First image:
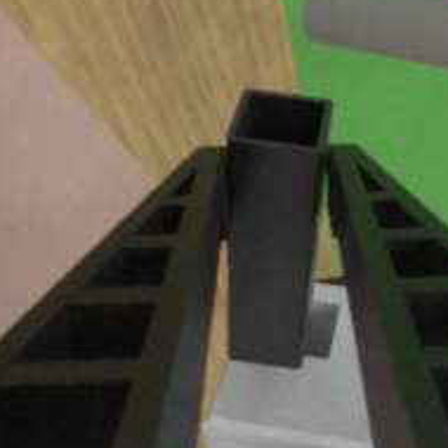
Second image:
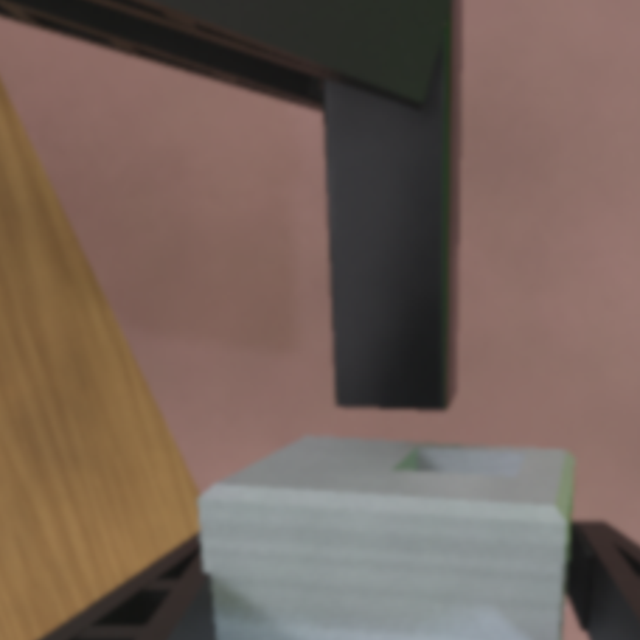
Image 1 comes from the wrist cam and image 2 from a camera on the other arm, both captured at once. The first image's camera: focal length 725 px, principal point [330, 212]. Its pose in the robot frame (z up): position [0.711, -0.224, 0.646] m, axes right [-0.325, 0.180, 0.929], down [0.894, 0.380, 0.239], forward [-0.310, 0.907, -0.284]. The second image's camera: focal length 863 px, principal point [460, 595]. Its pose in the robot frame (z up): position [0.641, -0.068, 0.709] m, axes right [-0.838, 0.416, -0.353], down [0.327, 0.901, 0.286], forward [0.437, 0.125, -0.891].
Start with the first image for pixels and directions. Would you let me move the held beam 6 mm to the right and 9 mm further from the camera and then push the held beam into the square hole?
Not yet. Tilt the held beam's back end 3° to the left, pivoting on its tip. Roll it 4° clockwise, as seen from its back end. Then make that move, and slide it straight in.
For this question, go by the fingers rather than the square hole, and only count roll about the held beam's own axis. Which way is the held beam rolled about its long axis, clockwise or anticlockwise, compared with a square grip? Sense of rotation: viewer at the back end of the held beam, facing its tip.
Clockwise
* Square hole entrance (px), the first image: [299, 325]
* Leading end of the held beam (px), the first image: [270, 335]
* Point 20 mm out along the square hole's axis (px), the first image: [299, 261]
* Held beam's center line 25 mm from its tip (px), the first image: [275, 248]
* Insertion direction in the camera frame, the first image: [-0.03, 0.76, 0.66]
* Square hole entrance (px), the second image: [462, 461]
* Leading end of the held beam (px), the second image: [398, 398]
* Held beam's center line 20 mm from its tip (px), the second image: [397, 242]
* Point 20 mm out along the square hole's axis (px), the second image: [467, 305]
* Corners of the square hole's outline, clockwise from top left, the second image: [391, 469], [416, 447], [526, 453], [516, 477]
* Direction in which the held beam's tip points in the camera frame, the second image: [-0.02, 0.91, 0.40]
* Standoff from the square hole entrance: 7 mm
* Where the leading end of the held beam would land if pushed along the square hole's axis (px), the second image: [398, 451]
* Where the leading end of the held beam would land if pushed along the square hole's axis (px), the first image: [271, 357]
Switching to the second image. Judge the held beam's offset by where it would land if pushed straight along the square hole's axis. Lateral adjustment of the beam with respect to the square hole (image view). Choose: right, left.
Right
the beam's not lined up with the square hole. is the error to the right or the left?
to the left
